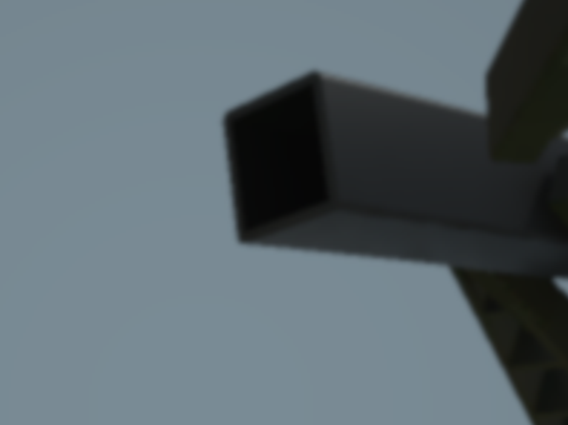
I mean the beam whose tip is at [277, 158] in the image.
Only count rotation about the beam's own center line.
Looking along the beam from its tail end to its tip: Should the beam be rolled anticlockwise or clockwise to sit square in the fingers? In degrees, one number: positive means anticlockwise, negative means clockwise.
5

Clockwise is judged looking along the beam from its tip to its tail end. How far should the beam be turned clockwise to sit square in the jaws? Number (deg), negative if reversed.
5
